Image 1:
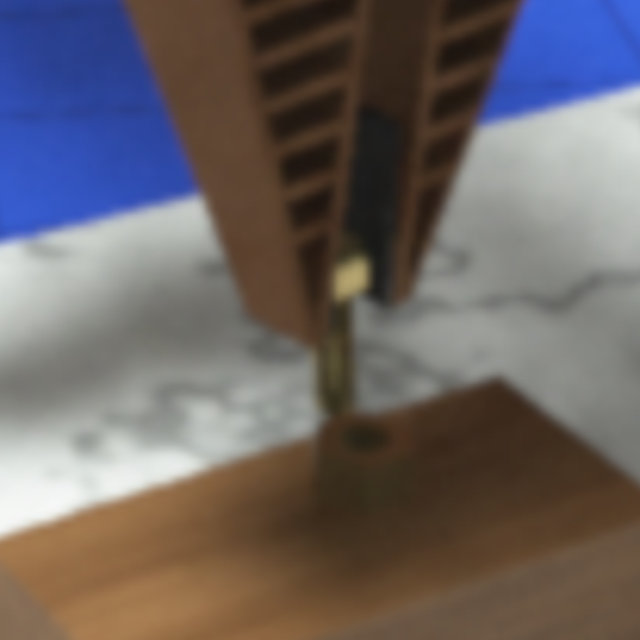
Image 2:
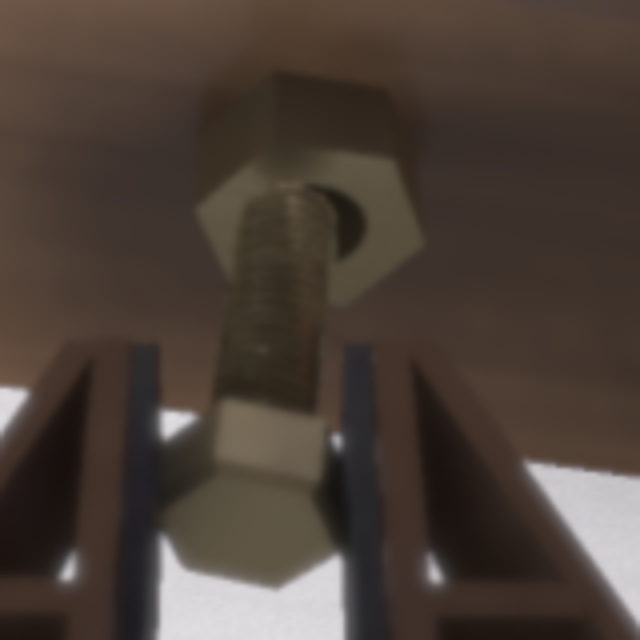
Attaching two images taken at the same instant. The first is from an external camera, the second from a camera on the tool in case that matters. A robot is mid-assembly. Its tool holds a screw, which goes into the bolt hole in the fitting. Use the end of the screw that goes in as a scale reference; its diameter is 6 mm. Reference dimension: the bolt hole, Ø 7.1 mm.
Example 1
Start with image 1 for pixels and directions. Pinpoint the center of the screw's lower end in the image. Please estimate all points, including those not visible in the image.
(335, 404)
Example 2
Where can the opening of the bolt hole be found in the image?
(364, 438)
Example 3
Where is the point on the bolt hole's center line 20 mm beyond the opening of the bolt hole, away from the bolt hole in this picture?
(369, 302)
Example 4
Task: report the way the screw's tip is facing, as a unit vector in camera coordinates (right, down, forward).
[0.03, 0.94, 0.33]
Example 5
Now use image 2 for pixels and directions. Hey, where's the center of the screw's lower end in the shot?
(288, 218)
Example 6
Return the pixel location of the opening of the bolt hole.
(310, 227)
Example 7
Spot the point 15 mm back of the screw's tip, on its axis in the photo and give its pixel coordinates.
(264, 404)
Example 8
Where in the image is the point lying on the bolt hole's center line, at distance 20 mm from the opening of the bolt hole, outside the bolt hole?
(318, 472)
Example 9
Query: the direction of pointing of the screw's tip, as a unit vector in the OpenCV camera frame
[0.13, -0.67, 0.73]
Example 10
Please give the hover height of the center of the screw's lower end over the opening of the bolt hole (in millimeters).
3.7
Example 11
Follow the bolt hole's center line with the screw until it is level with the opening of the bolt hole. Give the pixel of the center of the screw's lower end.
(287, 177)
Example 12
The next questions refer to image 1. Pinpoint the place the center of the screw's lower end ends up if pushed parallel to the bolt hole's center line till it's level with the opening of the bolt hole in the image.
(334, 429)
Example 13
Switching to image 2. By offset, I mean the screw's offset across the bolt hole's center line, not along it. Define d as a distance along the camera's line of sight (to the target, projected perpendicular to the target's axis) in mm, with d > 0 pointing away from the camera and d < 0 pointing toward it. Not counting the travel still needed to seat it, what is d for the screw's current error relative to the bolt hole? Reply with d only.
-4.2
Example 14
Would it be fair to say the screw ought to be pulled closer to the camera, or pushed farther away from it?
pushed
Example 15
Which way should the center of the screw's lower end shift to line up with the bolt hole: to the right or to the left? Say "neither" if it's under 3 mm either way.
neither
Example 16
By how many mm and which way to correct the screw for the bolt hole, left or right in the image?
1.4 mm right
